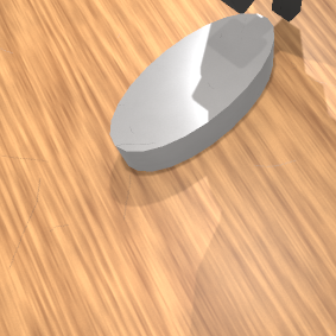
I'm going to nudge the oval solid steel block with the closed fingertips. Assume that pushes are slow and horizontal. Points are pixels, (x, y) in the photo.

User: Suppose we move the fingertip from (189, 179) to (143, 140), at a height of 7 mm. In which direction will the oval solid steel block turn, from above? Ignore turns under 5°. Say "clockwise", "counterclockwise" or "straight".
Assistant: clockwise
